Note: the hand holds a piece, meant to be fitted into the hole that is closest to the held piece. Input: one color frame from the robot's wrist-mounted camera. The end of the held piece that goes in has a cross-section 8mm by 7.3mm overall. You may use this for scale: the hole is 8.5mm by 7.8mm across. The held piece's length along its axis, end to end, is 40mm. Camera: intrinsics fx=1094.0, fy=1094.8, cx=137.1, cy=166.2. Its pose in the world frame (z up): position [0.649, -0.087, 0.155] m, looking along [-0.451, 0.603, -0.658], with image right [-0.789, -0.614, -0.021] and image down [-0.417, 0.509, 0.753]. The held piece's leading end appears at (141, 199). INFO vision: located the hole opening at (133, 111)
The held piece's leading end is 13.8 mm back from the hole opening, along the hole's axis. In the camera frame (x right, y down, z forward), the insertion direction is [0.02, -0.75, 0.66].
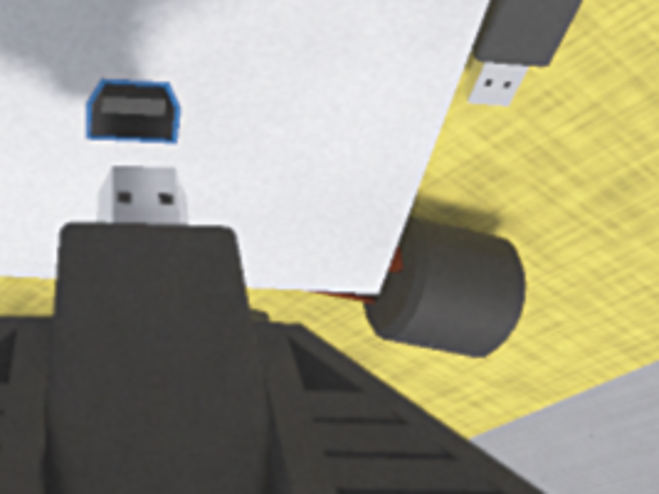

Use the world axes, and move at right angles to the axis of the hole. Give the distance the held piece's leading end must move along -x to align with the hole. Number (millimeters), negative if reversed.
0.9
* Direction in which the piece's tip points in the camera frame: [-0.02, -0.50, 0.87]
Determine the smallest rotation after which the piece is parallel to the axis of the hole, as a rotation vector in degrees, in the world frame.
[-16, -10, 0]
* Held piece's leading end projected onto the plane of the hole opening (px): (144, 91)
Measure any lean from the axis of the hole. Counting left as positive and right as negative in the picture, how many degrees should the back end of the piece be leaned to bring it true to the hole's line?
2.1°
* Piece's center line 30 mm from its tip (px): (152, 434)
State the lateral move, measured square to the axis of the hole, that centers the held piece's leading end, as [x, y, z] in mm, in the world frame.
[-0.9, 2.9, 0.0]
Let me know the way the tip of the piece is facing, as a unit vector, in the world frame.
[-0.17, 0.28, -0.94]
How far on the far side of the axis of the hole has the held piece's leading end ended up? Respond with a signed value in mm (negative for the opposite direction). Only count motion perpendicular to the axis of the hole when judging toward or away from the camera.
-2.9
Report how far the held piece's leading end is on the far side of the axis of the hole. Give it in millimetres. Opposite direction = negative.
-2.9
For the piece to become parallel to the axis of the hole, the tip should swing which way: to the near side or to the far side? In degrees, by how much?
Near side, 19.0 deg
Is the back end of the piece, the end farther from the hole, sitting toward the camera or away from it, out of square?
Toward the camera
